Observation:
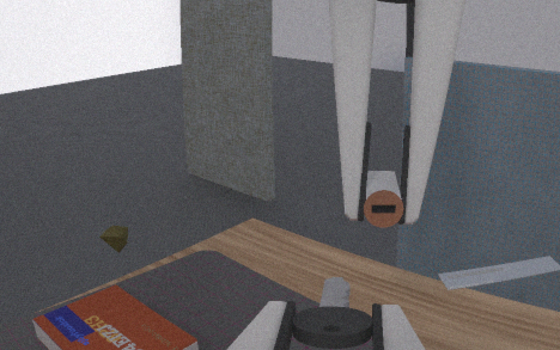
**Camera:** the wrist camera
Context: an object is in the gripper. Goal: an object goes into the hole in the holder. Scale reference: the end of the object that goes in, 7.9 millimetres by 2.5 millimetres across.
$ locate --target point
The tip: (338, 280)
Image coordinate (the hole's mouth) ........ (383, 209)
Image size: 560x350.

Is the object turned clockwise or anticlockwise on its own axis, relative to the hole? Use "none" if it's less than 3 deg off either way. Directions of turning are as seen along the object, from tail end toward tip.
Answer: none

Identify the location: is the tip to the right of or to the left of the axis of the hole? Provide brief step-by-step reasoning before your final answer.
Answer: Tip at (338, 280), hole at (383, 209)
Gap along the axis ≈ 26.7 mm
Pushed straight in, it lands at (341, 249)
Its miss has a component of 42.0 px to the left
Scale that way ≈ 2.86 px/mm
Offset = 42.0 / 2.86 = 14.7 mm
So: left

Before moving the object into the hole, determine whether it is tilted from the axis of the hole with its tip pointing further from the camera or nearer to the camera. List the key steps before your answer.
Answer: Tip at (338, 280)
30 mm back along its center line: (334, 315)
If it were straight, that would be at (333, 328)
The difference has a component of 13.0 px nearer to the camera
At about 3.26 px/mm, that's 13.0 / 3.26 = 4.0 mm
Its tail end leans asin(4.0 / 30) = 8° that way, so its tip points further from the camera
So: further

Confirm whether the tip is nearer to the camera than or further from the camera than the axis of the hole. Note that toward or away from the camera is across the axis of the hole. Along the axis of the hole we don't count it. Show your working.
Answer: Tip at (338, 280), hole at (383, 209)
Gap along the axis ≈ 26.7 mm
Pushed straight in, it lands at (341, 249)
Its miss has a component of 40.2 px further from the camera
Scale that way ≈ 2.64 px/mm
Offset = 40.2 / 2.64 = 15.2 mm
So: further
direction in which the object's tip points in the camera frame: [0.02, 0.10, 0.99]
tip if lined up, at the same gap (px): (386, 235)
